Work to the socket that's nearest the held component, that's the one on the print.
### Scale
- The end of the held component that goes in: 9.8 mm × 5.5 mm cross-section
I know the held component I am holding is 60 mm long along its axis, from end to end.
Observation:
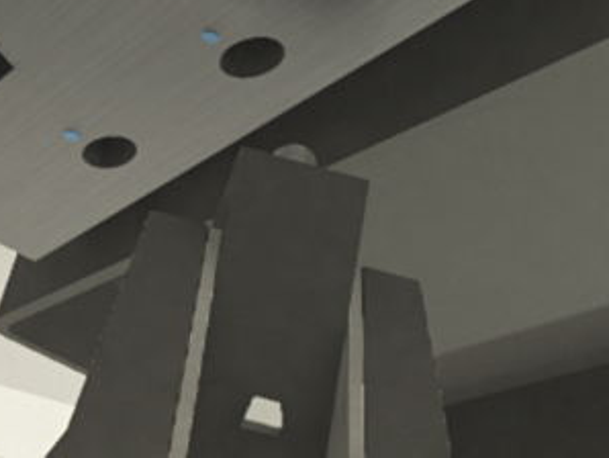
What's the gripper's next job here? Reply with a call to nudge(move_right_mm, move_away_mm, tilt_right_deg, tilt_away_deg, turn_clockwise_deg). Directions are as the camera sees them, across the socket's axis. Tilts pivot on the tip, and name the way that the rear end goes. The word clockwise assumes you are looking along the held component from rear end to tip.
nudge(-6.9, -1.2, 0, 0, 24)
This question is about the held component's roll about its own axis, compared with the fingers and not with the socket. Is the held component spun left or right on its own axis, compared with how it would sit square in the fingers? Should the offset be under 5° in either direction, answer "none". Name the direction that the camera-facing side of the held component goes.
none
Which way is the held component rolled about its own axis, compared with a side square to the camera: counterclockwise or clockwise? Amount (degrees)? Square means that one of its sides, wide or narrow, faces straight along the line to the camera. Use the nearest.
7° clockwise
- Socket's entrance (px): [251, 58]
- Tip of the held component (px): [291, 165]
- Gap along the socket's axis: 11.4 mm
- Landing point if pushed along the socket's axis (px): [307, 75]
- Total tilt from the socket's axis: 0°
